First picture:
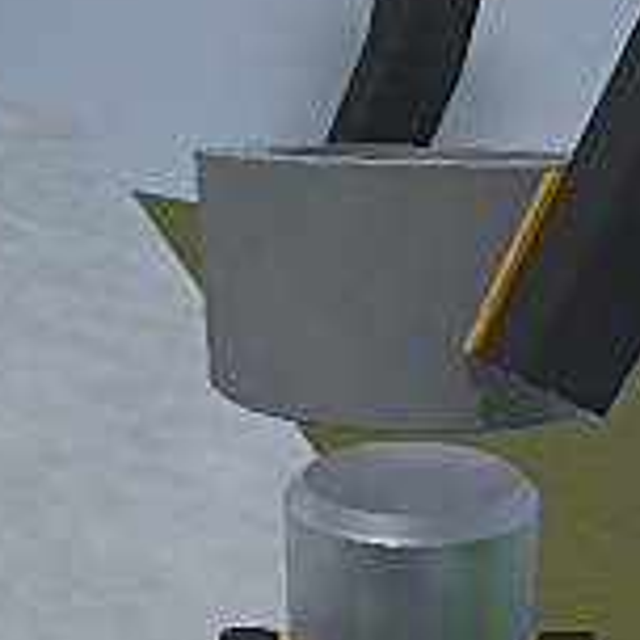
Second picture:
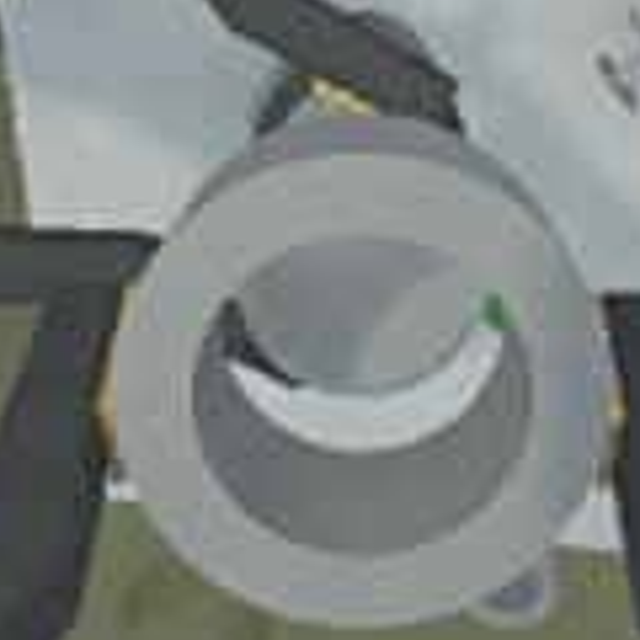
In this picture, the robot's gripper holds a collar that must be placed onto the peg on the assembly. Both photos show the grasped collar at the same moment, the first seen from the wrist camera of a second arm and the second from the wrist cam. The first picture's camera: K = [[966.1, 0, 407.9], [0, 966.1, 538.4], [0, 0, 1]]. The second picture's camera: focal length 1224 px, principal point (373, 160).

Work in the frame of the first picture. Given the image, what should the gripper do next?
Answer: It's lined up and straight, so slide it straight on.
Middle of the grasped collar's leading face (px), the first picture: (413, 374)
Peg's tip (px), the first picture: (411, 474)
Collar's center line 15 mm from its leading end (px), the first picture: (416, 209)
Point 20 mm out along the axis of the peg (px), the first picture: (416, 269)
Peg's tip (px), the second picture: (362, 285)
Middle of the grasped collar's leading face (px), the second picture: (362, 317)
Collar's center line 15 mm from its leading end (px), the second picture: (362, 377)
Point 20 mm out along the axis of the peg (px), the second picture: (363, 355)
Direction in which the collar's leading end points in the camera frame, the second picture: [-0.01, -0.20, 0.98]
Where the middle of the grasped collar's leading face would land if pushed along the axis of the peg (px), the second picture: (361, 284)
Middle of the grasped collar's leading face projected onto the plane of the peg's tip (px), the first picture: (411, 475)
